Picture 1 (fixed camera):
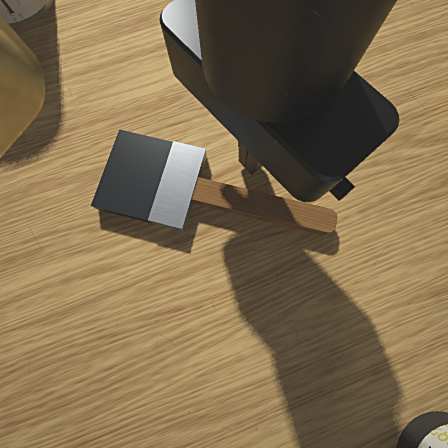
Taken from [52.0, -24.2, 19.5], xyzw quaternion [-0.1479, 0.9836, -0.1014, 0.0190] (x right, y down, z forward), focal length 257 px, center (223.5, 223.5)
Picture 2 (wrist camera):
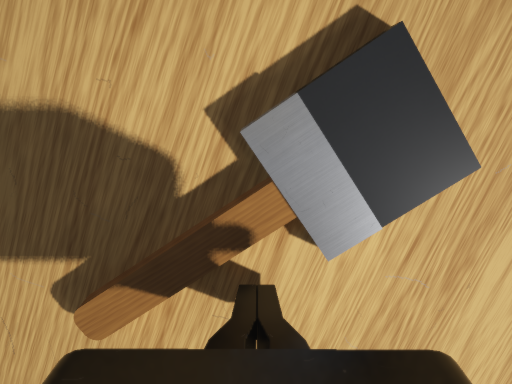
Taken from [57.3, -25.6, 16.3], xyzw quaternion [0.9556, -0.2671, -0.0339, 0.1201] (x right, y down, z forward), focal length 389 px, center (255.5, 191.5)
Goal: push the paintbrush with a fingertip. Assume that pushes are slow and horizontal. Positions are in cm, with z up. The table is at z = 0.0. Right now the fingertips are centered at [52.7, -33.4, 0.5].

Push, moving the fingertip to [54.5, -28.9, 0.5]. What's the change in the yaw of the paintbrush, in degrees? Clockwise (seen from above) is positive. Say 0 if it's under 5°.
21

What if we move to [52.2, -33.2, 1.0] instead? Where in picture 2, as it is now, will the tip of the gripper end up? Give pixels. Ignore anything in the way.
[244, 305]

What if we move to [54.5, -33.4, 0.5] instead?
[292, 280]

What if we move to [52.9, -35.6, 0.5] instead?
[284, 334]
